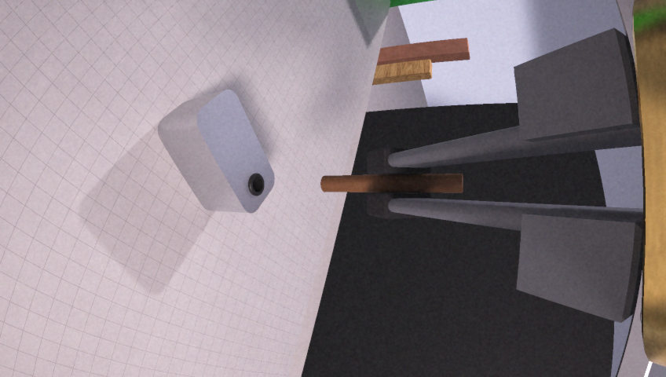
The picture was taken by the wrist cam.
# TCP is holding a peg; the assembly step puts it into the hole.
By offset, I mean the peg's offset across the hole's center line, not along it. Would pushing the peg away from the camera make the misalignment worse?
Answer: Yes
